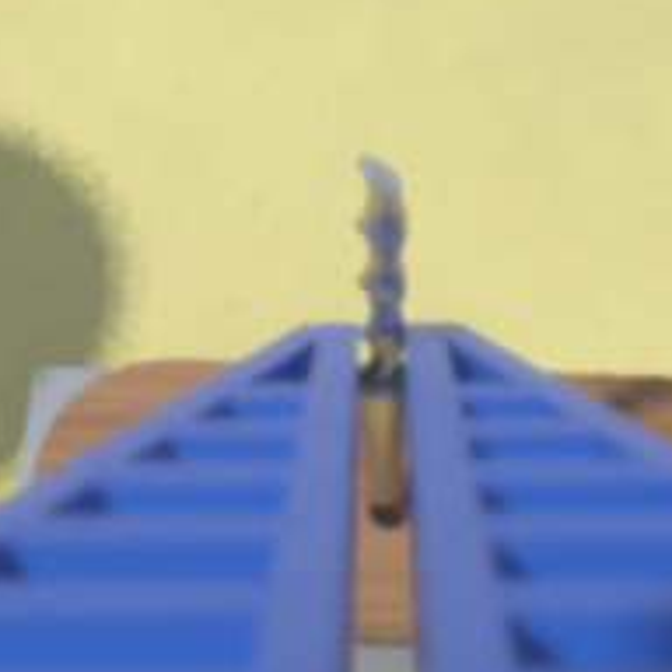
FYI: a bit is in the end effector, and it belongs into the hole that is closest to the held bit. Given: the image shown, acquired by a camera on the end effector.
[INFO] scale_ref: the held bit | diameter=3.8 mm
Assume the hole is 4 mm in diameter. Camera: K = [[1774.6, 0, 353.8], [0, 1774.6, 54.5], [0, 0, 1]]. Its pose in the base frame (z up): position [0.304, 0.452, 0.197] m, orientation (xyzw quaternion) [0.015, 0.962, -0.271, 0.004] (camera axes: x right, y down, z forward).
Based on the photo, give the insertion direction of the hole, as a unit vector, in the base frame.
[0.00, 0.00, -1.00]
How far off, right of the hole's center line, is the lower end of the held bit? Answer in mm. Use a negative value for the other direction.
-0.7
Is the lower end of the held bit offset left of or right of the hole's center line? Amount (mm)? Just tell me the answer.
0.7 mm left
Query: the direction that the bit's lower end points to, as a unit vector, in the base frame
[0.00, 0.00, -1.00]
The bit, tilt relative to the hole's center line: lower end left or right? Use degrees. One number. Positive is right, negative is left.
0.0
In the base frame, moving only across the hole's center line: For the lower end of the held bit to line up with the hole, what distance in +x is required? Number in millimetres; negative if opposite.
-0.7
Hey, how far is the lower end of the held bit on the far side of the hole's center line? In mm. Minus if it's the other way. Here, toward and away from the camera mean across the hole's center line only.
+0.5
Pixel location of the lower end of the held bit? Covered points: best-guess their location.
(382, 487)
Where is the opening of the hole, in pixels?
(389, 507)
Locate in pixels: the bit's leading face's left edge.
(362, 487)
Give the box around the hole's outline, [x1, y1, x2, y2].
[369, 486, 410, 527]
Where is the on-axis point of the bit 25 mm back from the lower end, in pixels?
(381, 392)
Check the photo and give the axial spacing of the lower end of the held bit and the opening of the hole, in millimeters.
4.5
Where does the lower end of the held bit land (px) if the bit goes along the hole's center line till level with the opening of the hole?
(382, 501)
